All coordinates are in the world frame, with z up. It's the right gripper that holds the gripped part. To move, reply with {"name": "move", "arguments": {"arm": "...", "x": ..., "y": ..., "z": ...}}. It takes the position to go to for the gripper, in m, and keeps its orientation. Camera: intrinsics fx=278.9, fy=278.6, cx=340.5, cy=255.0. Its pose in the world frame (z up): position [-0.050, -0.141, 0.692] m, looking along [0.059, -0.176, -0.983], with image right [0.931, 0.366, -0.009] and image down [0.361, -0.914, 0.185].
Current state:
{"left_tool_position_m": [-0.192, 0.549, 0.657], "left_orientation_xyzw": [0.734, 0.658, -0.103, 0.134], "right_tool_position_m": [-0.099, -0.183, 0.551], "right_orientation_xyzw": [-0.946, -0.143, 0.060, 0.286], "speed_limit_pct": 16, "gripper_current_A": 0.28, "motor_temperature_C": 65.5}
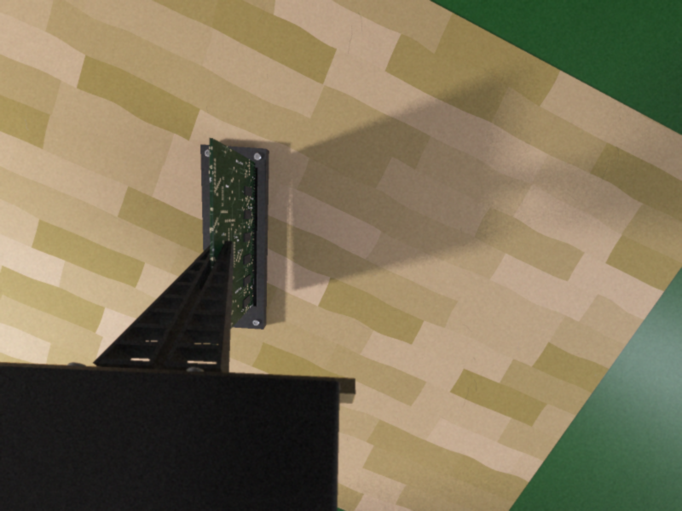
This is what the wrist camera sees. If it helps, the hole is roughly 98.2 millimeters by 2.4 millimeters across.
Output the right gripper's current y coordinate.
-0.183 m
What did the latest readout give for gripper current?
0.28 A
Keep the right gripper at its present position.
{"name": "move", "arguments": {"arm": "right", "x": -0.099, "y": -0.183, "z": 0.551}}
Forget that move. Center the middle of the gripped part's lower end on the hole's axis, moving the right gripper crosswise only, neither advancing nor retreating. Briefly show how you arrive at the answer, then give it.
Now at [-0.099, -0.183, 0.551]
Move by [0.001, -0.003, 0.000]
x: -0.099 + 0.001 = -0.098
y: -0.183 - 0.003 = -0.186
z: 0.551 + 0.000 = 0.551
Answer: {"name": "move", "arguments": {"arm": "right", "x": -0.098, "y": -0.186, "z": 0.551}}
